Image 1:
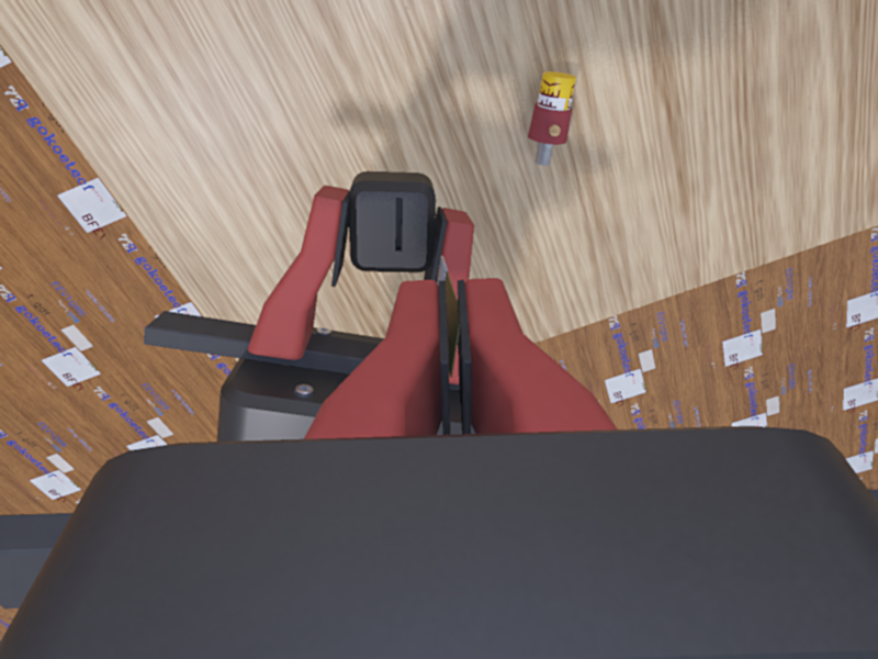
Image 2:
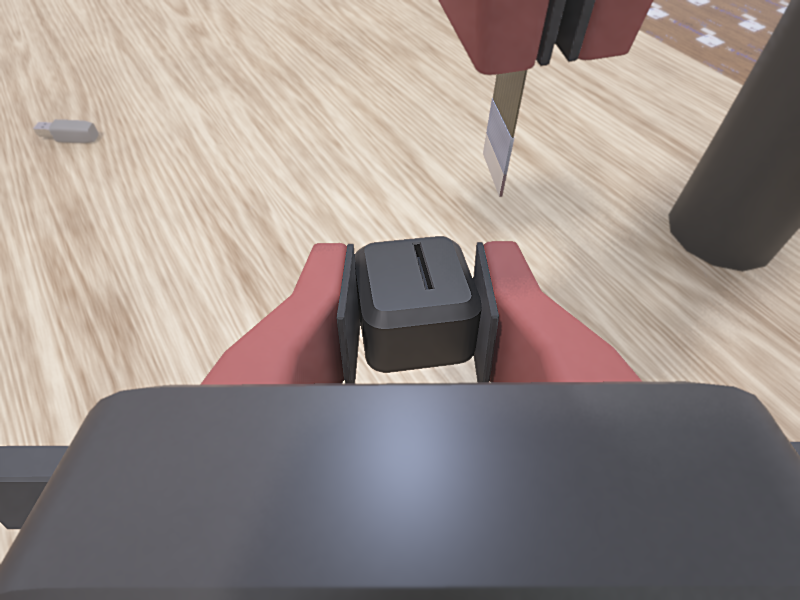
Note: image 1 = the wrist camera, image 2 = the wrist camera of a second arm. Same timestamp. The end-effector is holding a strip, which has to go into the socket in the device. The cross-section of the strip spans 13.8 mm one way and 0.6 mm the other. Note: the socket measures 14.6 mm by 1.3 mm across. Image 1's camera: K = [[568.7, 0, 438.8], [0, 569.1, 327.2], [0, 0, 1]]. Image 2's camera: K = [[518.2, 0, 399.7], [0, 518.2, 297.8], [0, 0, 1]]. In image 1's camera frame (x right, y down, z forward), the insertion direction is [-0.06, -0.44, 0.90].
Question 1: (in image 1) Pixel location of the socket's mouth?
(399, 225)
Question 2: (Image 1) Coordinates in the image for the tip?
(438, 283)
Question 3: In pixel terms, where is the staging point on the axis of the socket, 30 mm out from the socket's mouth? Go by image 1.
(398, 261)
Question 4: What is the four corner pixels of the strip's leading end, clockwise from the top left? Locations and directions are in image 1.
(440, 256), (443, 256), (436, 308), (433, 308)
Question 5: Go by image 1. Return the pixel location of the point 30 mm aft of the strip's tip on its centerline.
(454, 338)
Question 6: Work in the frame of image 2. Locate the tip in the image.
(492, 174)
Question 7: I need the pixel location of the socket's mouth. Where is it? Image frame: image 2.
(422, 264)
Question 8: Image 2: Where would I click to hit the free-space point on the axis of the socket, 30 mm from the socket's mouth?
(428, 129)
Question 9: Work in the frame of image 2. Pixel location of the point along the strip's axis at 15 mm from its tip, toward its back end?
(508, 84)
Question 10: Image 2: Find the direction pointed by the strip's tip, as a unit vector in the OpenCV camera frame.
[-0.04, 0.72, 0.69]
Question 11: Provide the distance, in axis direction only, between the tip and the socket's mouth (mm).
24.8 mm
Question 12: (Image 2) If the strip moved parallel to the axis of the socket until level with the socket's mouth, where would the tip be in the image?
(476, 282)
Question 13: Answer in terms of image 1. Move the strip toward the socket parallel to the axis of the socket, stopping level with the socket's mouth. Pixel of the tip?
(433, 250)
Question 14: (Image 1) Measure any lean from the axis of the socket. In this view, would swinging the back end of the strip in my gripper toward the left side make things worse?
No
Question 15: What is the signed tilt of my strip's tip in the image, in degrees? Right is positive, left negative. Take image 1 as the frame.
-2°
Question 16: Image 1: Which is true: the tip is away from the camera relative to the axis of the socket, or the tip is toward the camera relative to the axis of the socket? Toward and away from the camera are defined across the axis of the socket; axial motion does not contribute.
away
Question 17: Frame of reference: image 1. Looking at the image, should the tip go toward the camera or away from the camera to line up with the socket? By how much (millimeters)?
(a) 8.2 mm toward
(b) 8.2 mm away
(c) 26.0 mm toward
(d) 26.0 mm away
a
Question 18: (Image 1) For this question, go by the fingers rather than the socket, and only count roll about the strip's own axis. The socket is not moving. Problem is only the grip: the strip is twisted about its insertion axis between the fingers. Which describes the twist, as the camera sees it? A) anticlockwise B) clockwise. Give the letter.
B
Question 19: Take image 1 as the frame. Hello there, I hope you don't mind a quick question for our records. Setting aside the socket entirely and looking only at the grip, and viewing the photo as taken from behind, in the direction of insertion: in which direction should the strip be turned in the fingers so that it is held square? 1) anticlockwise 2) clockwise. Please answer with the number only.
1
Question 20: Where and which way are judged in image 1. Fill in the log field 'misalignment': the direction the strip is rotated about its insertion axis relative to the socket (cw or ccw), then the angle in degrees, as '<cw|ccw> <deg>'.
cw 5
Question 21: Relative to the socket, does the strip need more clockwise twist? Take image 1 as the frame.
No.
